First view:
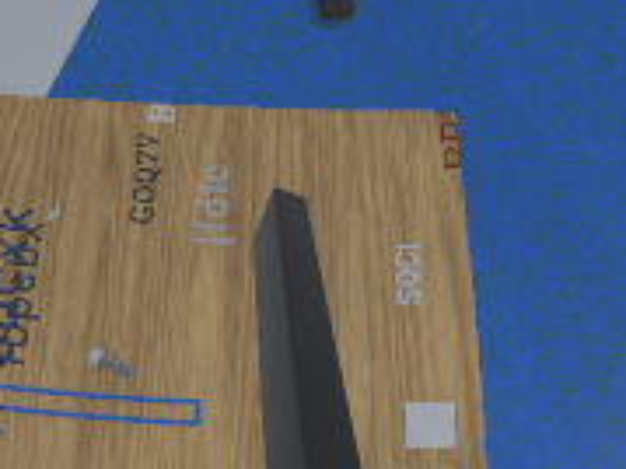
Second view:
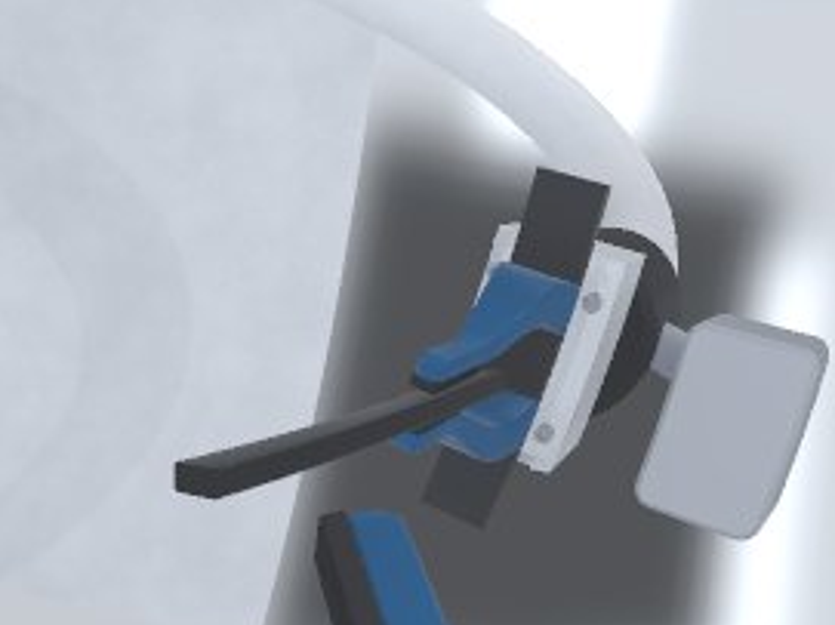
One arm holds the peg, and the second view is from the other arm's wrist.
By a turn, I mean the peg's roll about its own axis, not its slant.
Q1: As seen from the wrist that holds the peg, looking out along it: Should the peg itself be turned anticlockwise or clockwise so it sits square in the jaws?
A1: Anticlockwise
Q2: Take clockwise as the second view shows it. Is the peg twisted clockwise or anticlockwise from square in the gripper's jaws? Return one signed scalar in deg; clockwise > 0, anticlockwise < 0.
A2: -23
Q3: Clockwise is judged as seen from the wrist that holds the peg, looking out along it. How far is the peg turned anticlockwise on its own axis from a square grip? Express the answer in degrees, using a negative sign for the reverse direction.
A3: -23
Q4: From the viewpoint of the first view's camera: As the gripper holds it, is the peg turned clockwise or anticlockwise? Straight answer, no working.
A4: Clockwise
